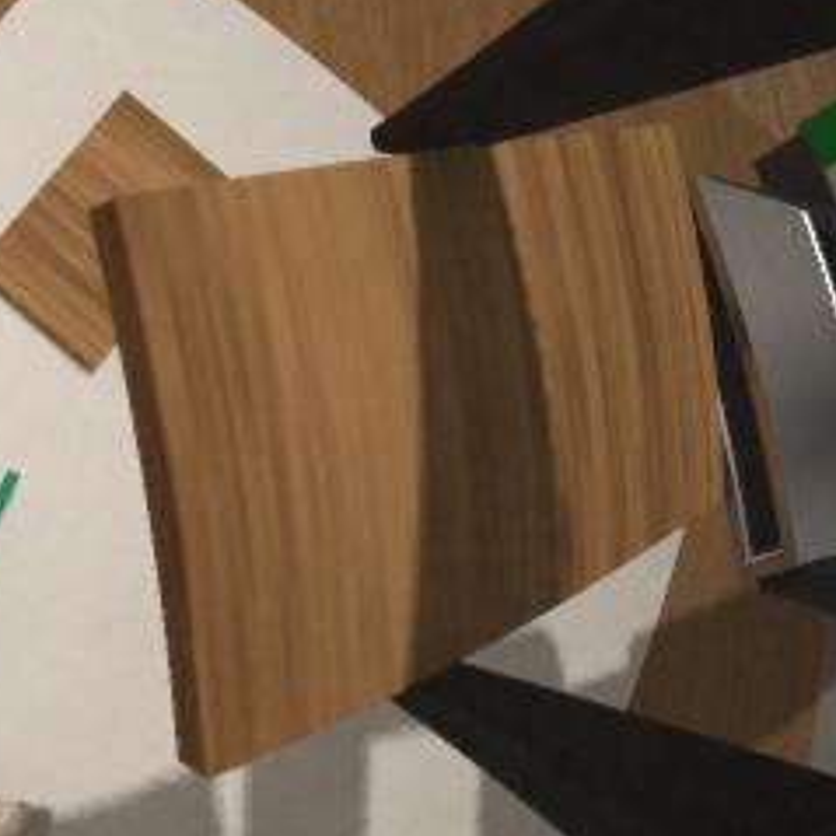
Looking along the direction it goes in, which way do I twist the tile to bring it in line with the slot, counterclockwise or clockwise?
Twist it 19.2° counterclockwise.
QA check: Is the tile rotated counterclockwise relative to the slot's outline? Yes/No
No
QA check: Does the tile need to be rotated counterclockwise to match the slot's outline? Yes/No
Yes
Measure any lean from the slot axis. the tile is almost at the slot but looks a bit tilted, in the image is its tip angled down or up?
its tip is angled up.
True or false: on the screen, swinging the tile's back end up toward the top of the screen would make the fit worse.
False
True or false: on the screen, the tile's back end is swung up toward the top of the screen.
False
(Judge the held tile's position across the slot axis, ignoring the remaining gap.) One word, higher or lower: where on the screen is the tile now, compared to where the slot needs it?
higher
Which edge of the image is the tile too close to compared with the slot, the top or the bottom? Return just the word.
top
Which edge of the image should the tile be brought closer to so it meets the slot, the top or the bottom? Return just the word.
bottom
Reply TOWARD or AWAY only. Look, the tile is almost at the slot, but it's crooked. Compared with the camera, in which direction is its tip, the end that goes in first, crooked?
AWAY
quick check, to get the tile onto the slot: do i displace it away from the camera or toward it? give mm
toward the camera, 2.1 mm
